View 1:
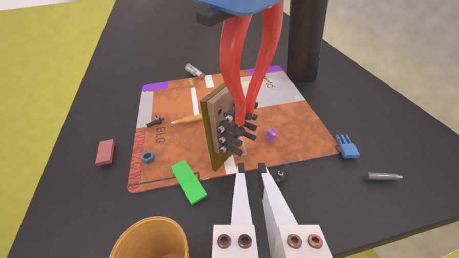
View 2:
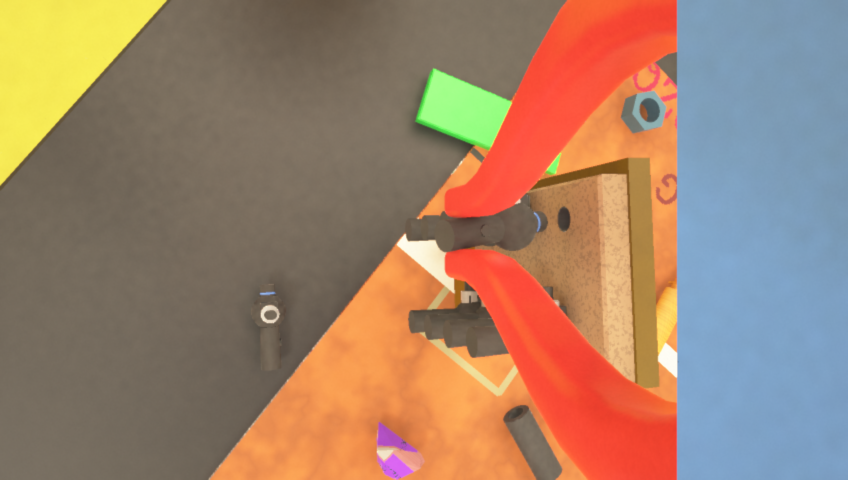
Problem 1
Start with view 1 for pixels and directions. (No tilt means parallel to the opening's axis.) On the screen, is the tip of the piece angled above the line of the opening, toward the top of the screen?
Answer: No
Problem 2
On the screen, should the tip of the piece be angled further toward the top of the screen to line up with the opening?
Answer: Yes
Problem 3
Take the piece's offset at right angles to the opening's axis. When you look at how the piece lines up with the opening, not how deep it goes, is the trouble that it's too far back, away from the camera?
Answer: Yes
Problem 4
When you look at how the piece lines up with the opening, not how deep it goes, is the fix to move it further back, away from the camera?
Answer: No
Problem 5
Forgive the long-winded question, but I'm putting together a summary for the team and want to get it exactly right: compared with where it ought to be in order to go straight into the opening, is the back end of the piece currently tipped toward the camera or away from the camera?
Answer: Toward
